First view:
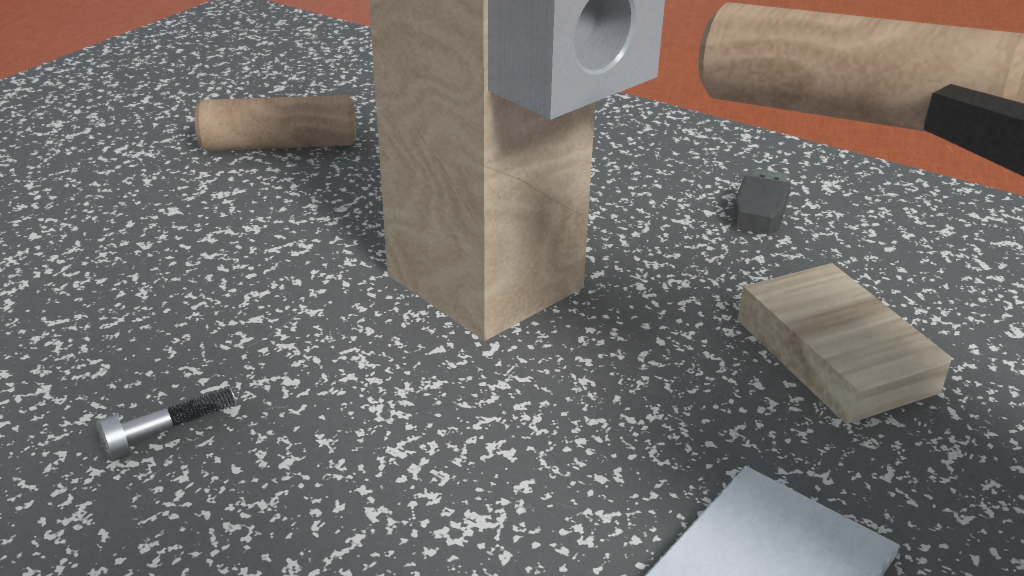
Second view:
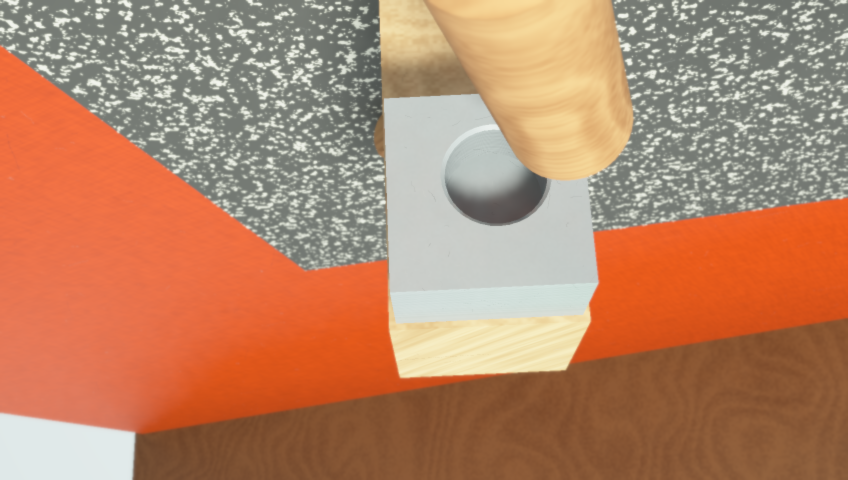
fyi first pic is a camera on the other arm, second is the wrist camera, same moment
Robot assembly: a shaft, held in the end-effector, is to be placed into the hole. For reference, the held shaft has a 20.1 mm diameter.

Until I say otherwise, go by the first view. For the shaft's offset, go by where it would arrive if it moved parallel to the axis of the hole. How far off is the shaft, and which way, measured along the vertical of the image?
4 mm toward the top

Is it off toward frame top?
Yes

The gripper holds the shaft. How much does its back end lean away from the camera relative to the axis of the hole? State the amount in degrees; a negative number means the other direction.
11

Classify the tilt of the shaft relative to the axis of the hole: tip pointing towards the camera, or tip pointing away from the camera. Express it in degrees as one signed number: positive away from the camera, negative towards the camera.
-11

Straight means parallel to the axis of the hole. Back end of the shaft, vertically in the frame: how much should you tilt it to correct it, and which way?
11°, down

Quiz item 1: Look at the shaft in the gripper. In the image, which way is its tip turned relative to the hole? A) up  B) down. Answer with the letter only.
B

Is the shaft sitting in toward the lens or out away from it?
in

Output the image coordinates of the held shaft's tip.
(713, 50)

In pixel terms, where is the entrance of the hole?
(605, 30)

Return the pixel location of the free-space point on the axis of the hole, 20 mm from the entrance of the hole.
(668, 53)

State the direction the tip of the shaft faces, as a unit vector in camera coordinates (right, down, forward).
[-0.84, -0.24, 0.49]

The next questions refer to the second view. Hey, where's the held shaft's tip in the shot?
(570, 123)

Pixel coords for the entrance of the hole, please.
(496, 174)

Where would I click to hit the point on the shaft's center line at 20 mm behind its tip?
(551, 75)

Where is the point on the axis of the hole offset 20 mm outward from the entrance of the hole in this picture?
(500, 129)

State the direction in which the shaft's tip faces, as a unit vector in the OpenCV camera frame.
[0.27, 0.23, 0.94]

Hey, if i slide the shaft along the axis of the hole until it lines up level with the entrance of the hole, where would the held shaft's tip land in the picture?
(546, 214)

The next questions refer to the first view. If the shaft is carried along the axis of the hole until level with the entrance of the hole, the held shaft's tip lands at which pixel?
(580, 2)
